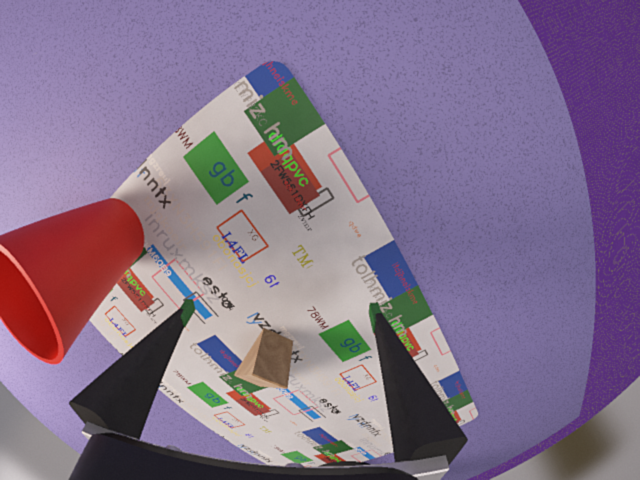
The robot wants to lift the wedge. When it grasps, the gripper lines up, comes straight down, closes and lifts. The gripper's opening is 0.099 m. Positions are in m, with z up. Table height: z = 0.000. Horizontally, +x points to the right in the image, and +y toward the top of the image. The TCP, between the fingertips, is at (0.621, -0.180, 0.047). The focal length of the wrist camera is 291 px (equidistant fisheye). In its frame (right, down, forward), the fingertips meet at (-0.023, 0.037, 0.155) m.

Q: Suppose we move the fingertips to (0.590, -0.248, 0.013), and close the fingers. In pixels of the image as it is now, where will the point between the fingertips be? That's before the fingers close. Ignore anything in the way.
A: (251, 350)

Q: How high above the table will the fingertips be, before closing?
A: 0.013 m

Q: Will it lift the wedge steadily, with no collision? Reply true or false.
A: true

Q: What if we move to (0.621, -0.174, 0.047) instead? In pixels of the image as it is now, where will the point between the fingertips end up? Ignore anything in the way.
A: (277, 299)

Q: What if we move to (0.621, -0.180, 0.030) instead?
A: (282, 291)
